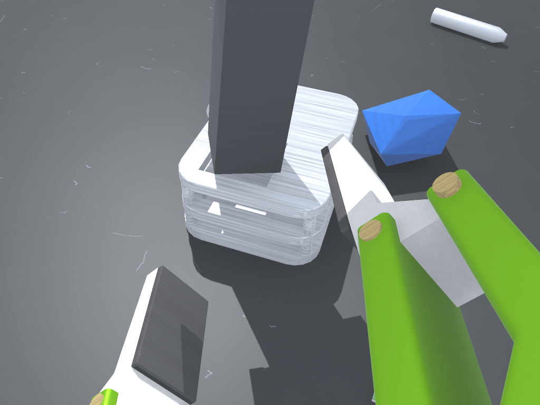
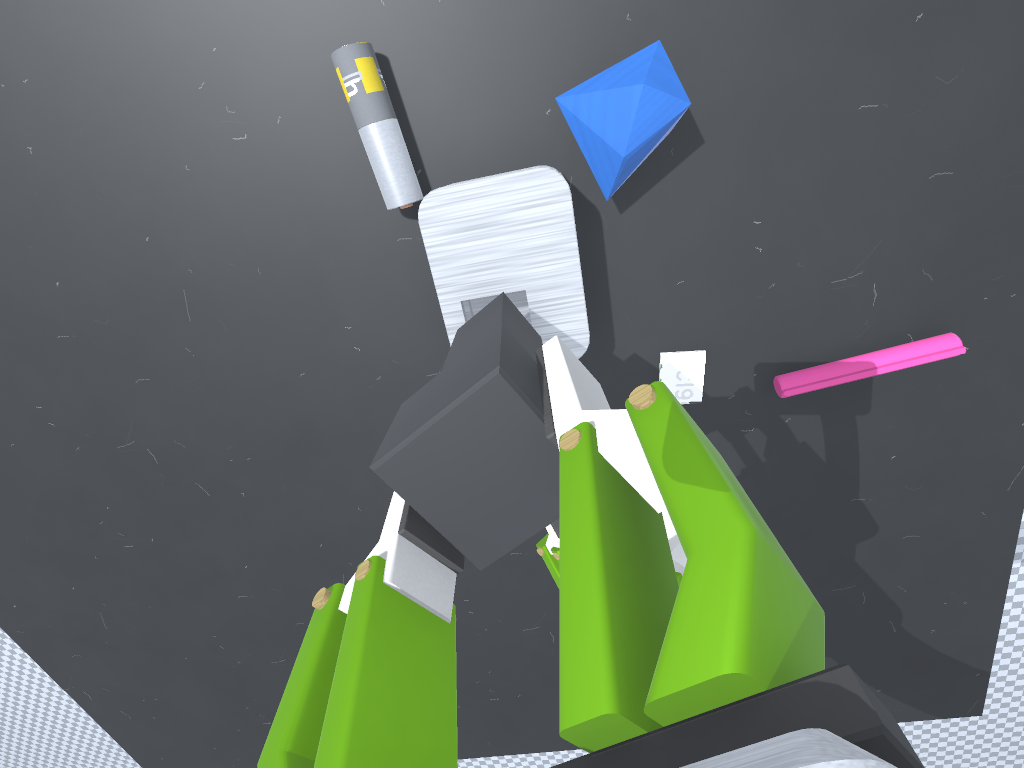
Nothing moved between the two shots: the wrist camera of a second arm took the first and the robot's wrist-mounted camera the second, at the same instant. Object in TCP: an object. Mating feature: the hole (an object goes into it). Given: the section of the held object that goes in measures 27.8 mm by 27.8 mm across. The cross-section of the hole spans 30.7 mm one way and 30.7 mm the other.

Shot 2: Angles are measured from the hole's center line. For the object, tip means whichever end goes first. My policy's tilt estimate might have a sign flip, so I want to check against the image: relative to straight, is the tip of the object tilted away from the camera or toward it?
The tip is tilted away from the camera.

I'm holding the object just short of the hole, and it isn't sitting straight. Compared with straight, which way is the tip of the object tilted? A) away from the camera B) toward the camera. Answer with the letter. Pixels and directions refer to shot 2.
A

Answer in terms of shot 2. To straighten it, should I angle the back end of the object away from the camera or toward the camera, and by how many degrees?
Away from the camera, 5 degrees

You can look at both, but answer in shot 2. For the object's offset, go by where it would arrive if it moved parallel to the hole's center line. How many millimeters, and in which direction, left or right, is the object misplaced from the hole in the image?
0.9 mm, right

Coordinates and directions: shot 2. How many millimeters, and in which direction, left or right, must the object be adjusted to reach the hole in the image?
0.9 mm, left

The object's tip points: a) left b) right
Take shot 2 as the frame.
a

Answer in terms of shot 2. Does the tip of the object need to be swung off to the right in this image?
Yes.

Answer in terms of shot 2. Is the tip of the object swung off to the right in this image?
No.

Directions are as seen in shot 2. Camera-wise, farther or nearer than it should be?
Farther

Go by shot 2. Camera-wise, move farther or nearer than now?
Nearer

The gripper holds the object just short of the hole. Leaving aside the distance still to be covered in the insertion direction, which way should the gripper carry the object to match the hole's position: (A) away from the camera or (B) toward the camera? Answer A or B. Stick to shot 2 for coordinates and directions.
B

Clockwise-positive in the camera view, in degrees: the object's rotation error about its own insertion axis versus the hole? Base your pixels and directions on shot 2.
-29°
